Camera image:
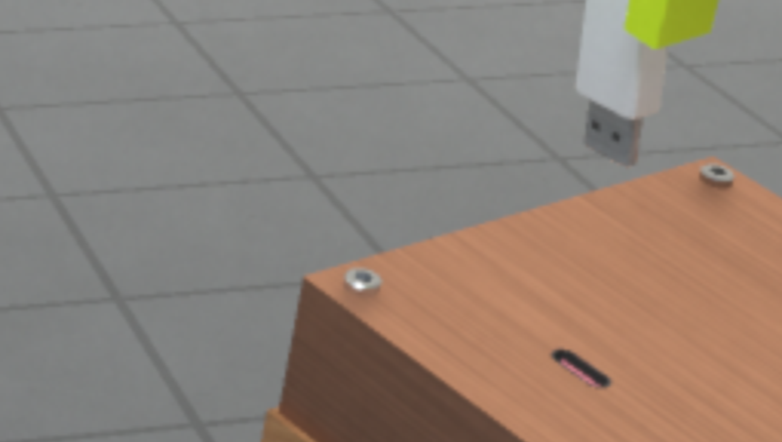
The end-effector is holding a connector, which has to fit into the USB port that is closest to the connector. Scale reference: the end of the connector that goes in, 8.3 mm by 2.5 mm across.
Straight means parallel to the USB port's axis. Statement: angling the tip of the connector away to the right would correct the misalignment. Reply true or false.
false
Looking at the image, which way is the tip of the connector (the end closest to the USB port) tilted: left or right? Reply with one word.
right
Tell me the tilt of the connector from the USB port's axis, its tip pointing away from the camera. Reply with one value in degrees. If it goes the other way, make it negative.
-2
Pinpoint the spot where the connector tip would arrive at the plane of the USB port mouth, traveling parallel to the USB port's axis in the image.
(559, 375)
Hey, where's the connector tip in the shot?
(610, 154)
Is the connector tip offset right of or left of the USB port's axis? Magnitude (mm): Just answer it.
2.5 mm left
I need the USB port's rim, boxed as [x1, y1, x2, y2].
[553, 350, 608, 386]
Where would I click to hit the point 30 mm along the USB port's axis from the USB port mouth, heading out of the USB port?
(628, 162)
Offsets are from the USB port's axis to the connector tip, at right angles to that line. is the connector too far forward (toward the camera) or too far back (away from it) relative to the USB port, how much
too far forward, 3.0 mm
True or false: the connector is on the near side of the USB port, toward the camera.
True
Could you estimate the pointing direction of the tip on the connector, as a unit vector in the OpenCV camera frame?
[-0.08, 0.93, 0.35]
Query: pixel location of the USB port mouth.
(580, 368)
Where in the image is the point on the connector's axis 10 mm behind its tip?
(619, 79)
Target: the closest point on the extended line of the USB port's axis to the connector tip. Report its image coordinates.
(632, 148)
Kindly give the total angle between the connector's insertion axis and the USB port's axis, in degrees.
5
